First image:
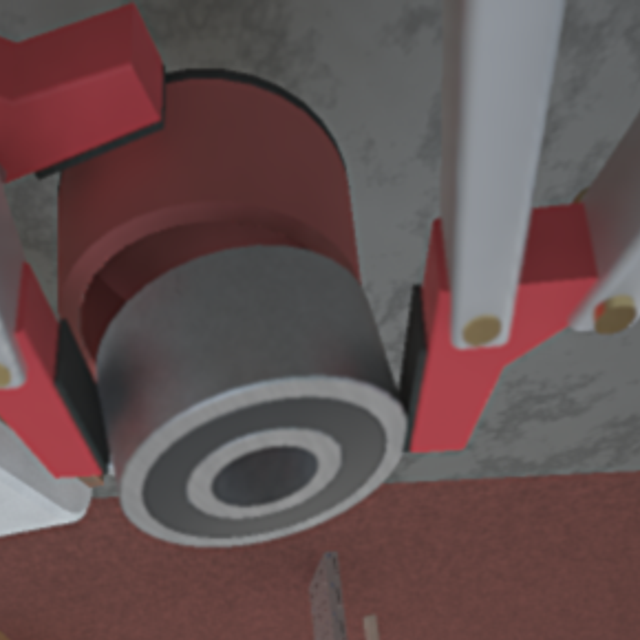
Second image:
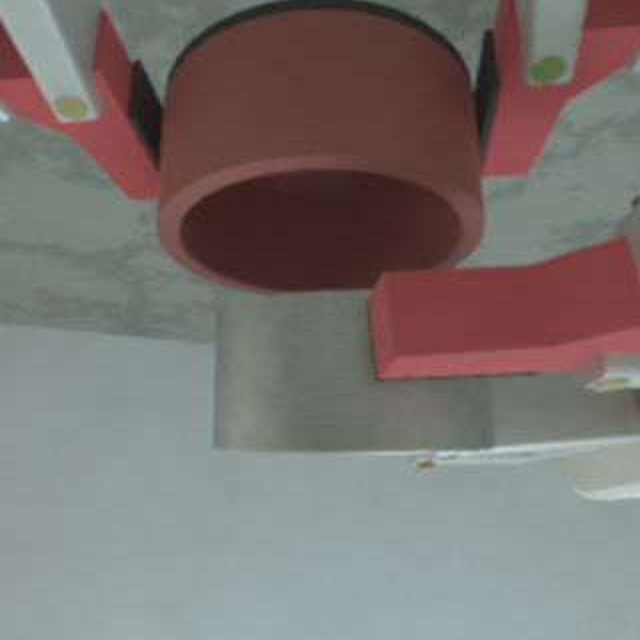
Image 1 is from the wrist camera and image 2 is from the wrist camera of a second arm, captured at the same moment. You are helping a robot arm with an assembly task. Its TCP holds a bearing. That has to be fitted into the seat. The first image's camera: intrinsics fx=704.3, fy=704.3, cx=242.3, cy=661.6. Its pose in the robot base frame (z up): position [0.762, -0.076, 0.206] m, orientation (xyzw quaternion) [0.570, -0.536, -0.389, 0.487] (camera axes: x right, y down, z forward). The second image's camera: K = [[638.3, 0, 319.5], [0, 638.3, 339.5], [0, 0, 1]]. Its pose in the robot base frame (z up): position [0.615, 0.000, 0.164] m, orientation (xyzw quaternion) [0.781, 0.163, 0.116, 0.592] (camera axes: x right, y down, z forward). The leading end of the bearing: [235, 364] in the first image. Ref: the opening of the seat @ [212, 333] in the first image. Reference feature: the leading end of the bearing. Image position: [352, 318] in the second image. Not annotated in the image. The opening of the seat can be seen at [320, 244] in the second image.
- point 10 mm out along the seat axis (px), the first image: [215, 382]
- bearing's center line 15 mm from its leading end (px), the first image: [255, 441]
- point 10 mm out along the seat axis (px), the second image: [321, 300]
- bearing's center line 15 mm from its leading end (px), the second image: [352, 406]
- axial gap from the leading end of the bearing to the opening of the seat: 11.5 mm
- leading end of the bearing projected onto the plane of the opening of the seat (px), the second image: [350, 256]
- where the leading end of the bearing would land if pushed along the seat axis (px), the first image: [231, 306]
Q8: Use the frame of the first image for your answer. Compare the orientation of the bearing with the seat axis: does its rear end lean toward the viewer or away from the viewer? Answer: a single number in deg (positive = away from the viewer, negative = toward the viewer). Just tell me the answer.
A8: -1
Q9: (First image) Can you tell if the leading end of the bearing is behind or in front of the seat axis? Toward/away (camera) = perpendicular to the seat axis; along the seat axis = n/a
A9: in front
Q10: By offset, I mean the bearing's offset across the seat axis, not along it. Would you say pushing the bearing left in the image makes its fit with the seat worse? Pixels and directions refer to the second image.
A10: No
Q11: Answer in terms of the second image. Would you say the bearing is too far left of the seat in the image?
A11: No
